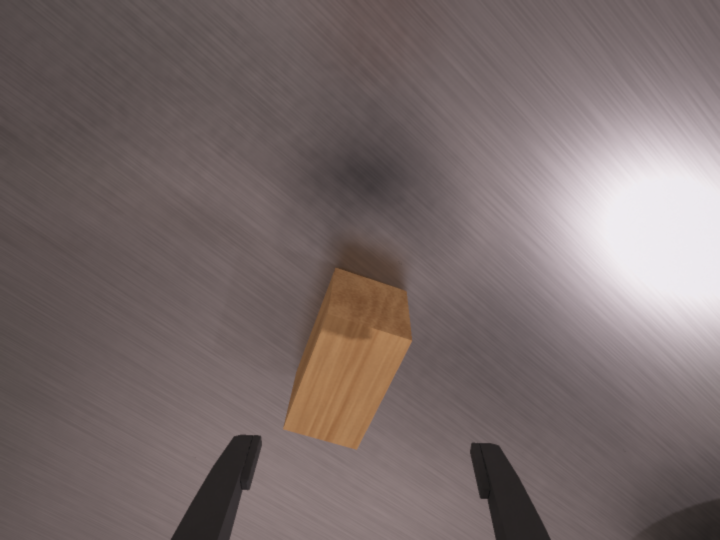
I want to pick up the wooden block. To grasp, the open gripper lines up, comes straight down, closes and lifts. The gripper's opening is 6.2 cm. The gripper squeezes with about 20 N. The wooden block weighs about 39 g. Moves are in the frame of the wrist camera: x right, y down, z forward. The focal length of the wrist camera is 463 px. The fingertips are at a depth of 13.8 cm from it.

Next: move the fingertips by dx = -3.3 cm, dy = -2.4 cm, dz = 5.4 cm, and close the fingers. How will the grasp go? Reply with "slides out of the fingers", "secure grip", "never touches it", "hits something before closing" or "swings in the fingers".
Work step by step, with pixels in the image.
Open fingertips: [209, 334] and [358, 338]
Their height above the table: 1.2 cm
Way in: a finger hits the wooden block at [362, 369].
Answer: hits something before closing

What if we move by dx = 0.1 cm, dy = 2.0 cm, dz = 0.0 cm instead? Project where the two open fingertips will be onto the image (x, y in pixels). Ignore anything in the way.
[264, 507] and [473, 515]

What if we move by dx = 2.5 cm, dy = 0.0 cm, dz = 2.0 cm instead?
[346, 417] and [529, 424]

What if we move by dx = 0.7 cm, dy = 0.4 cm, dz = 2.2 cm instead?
[295, 427] and [474, 433]
